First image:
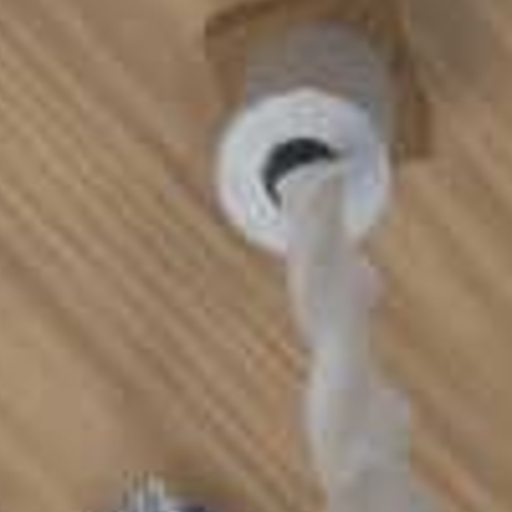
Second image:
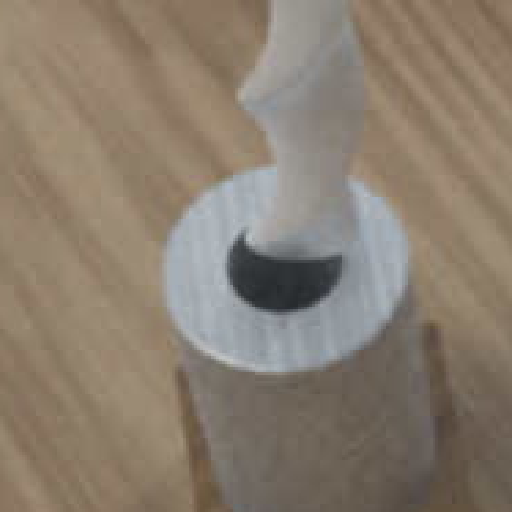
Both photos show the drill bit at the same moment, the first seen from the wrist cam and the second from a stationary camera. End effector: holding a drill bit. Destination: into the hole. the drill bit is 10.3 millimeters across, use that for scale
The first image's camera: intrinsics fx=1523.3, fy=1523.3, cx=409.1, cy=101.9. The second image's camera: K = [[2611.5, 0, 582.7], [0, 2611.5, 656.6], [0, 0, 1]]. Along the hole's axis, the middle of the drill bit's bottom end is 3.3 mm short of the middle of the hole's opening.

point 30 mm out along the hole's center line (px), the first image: (285,269)
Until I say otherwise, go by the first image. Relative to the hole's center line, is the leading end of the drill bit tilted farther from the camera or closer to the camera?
closer
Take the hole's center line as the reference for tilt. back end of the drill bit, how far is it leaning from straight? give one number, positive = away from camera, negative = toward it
+6°
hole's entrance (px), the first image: (303,176)
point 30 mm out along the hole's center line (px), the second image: (239,52)
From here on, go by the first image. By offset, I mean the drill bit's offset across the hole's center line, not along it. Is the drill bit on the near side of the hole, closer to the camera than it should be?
Yes
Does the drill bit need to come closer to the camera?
No.
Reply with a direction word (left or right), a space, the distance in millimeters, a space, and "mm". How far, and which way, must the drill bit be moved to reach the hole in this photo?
left 1.7 mm
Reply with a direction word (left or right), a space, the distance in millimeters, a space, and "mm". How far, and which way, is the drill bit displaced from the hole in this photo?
right 1.7 mm
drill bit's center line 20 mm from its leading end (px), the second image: (302,128)
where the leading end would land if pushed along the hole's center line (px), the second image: (306,257)
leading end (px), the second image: (302,236)
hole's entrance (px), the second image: (284,263)
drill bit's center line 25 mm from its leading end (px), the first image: (335,282)
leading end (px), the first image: (316,179)
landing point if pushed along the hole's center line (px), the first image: (318,170)
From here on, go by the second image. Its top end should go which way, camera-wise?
Away from the camera.
